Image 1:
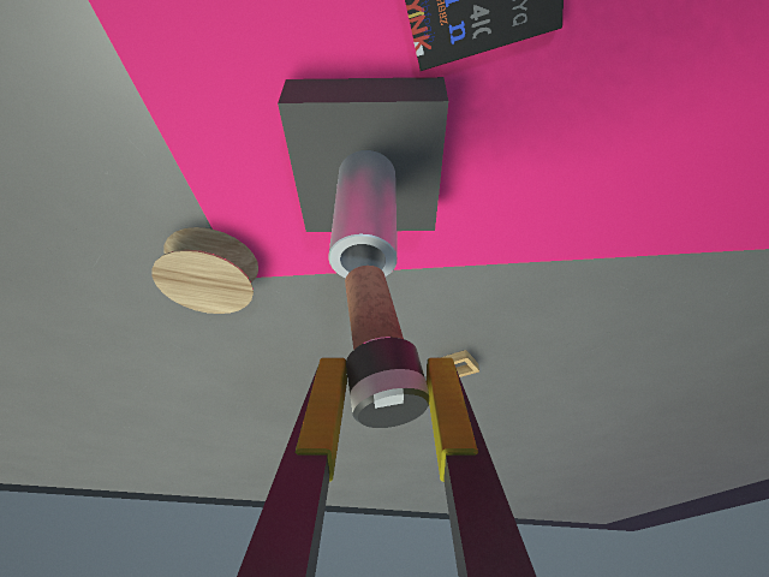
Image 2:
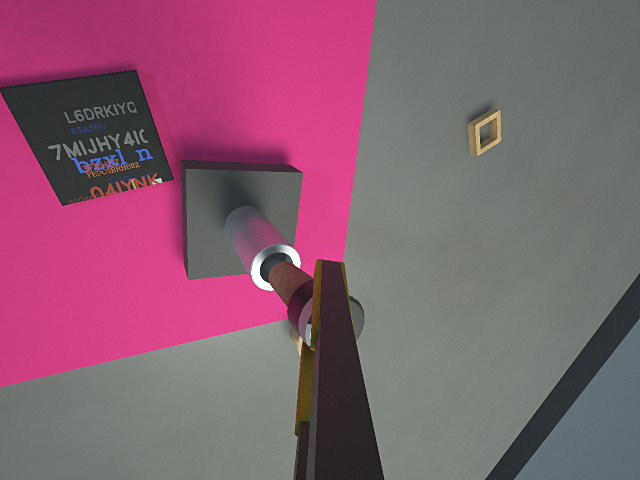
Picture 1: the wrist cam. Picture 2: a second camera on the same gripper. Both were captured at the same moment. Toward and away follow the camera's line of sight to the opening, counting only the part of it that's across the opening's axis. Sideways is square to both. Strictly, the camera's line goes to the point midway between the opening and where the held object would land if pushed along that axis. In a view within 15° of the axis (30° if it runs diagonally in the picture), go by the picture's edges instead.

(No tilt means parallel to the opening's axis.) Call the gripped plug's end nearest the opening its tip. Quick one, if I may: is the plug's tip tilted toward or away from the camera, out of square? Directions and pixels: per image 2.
Away
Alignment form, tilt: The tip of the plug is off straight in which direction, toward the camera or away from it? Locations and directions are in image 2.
The tip is off straight by 10° away from the camera.
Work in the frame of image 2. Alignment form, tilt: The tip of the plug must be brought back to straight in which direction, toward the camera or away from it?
The tip must be brought back 10° toward the camera.
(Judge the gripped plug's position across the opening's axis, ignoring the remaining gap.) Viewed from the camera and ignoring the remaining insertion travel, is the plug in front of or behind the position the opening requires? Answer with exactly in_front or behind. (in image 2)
in_front
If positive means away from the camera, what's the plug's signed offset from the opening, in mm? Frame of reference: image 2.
-0.9 mm
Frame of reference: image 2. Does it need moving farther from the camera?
Yes.
